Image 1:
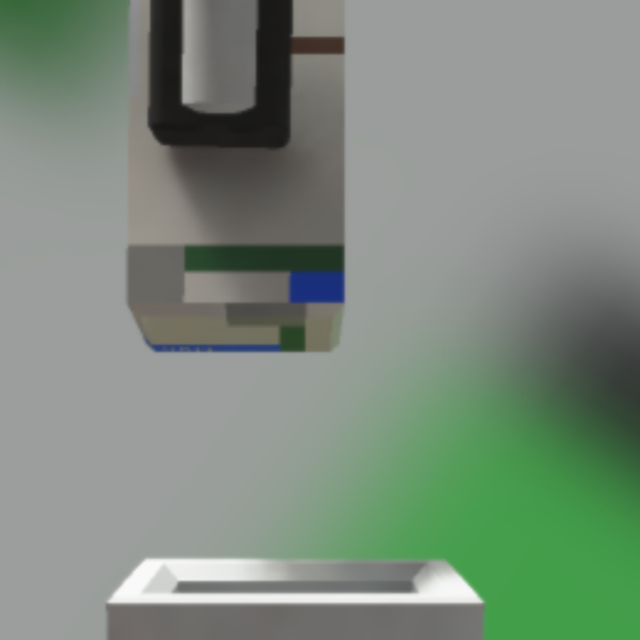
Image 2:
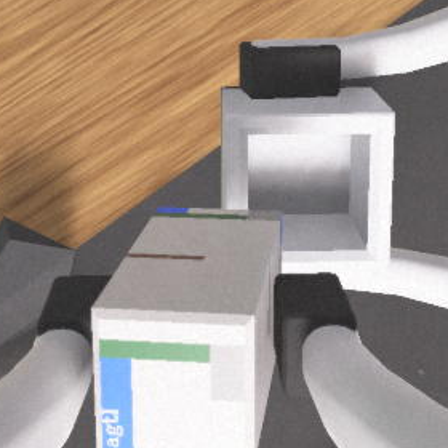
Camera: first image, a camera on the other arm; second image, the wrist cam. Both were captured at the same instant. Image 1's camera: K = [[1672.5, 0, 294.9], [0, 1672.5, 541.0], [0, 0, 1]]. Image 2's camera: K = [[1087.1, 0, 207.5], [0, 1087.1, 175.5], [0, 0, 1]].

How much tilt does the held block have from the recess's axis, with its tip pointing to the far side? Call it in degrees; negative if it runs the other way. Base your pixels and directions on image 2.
2

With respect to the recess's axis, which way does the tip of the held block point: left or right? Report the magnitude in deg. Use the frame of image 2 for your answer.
9° right

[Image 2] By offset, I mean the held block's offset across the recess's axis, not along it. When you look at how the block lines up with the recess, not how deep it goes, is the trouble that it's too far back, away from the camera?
Yes

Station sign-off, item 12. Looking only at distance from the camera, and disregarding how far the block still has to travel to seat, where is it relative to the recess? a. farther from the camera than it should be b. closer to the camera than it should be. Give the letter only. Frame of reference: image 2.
a
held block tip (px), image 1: [239, 335]
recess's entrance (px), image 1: [295, 576]
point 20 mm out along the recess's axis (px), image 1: [295, 326]
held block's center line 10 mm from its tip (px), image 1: [239, 224]
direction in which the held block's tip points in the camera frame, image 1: [0.00, 1.00, -0.07]
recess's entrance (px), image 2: [309, 195]
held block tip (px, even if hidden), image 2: [221, 266]
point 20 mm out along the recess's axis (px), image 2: [324, 232]
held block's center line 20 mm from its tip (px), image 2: [201, 316]
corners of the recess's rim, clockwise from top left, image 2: [248, 136], [372, 135], [368, 253], [248, 254]
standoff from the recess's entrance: 19.8 mm
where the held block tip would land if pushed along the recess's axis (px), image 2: [217, 225]
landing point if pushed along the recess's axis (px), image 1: [240, 558]
